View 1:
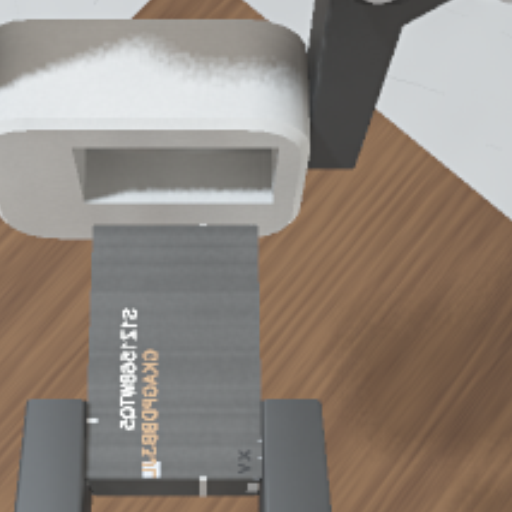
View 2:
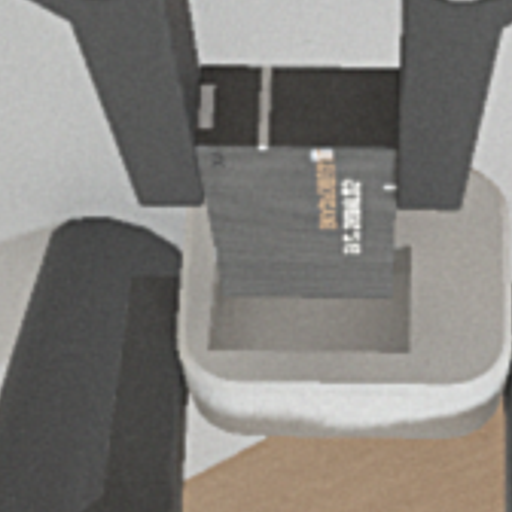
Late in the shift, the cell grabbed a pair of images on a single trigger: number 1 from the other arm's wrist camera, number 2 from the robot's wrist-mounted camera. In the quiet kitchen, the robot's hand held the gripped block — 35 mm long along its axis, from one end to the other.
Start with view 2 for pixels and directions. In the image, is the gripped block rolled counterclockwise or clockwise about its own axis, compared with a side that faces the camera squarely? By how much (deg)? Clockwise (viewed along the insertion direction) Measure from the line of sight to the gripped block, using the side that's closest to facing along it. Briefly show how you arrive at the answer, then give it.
Across its tip, its midline runs from (225,260) to (392,262)
Square to the camera, that would run from (225,266) to (392,256)
So it's rolled about 5° clockwise
So: Clockwise, 5°
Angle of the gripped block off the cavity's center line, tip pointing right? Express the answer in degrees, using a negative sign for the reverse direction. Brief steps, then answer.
Tip at (309,261)
30 mm back along its center line: (300,130)
If it were straight, that would be at (300,130)
The difference has a component of 0.0 px right
At about 8.8 px/mm, that's 0.0 / 8.8 = 0.0 mm
Its tail end leans asin(0.0 / 30) = 0° that way
So: 0
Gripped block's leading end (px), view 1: (176,240)
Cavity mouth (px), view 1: (176,176)
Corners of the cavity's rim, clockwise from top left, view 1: (71,147), (279,147), (272,202), (84,202)
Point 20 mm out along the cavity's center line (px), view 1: (175,309)
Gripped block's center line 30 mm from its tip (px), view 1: (174,452)
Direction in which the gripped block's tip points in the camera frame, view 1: [0.00, -0.95, 0.31]
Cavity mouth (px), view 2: (311,296)
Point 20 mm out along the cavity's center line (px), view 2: (306,221)
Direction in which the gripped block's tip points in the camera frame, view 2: [-0.01, 0.37, 0.93]
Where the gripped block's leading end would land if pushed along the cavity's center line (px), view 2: (311,296)
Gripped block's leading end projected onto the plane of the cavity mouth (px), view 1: (176,176)
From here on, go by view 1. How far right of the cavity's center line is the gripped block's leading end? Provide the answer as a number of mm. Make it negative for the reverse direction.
0.0
